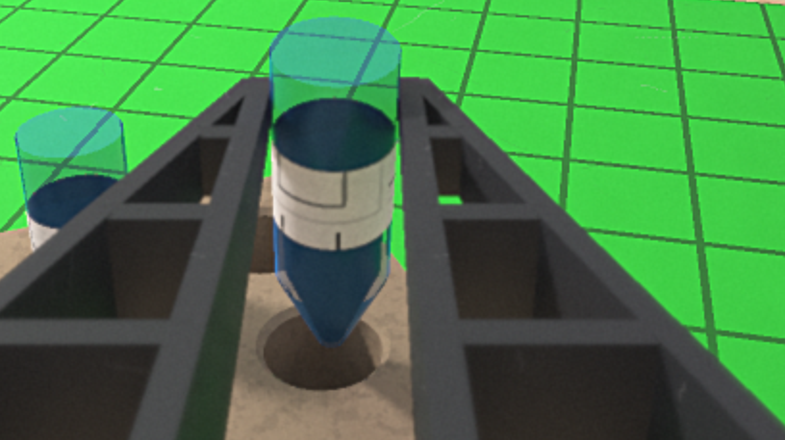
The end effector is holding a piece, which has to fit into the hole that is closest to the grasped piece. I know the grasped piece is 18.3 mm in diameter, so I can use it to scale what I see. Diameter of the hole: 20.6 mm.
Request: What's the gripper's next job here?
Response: Swing the piece's rear end 7.5° to the far side, pivoting on its tip. Shift the piece 1 mm left and 3 mm to the far side. Then slide it straight in.
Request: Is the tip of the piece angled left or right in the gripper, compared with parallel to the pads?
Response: Left
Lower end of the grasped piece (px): [331, 337]
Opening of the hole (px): [323, 343]
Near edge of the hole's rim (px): [323, 385]
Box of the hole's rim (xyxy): [263, 305, 382, 385]
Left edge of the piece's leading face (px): [317, 337]
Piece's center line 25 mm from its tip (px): [333, 225]
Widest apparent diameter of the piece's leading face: 27 px
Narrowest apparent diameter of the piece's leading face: 20 px
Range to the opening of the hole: 18.6 cm
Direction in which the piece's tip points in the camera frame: [-0.03, 0.83, 0.56]
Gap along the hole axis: 3 mm
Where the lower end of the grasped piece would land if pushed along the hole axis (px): [331, 353]
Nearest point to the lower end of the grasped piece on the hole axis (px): [323, 328]
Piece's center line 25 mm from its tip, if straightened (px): [330, 213]
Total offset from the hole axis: 3 mm
